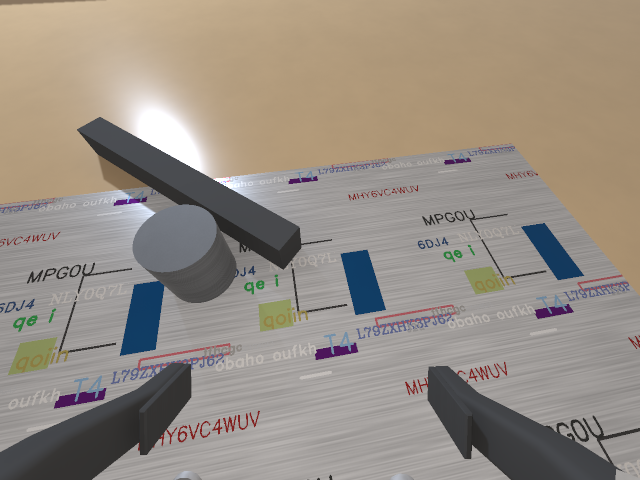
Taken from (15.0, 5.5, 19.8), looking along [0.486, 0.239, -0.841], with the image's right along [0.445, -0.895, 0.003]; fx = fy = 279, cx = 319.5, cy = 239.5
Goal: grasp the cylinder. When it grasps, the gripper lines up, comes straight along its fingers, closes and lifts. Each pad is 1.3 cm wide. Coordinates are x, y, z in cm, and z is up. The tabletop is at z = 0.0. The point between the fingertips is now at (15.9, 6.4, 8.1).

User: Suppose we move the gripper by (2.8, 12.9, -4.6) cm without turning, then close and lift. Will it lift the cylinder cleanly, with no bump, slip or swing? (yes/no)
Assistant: yes

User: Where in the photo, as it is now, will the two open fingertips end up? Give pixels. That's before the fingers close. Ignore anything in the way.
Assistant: (95, 252) and (227, 254)

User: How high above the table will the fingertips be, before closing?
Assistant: 3.5 cm

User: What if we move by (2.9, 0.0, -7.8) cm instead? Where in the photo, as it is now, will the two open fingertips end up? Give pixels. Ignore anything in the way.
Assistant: (266, 349) and (400, 351)

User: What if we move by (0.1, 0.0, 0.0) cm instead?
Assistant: (193, 375) and (427, 378)

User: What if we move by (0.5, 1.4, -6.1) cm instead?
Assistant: (219, 371) and (372, 373)

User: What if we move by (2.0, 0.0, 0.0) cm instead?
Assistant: (224, 330) and (440, 333)

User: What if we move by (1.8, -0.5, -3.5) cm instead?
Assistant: (250, 358) and (424, 360)

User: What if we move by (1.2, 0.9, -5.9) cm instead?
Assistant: (231, 363) and (383, 365)

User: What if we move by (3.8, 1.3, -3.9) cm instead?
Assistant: (245, 311) and (400, 312)
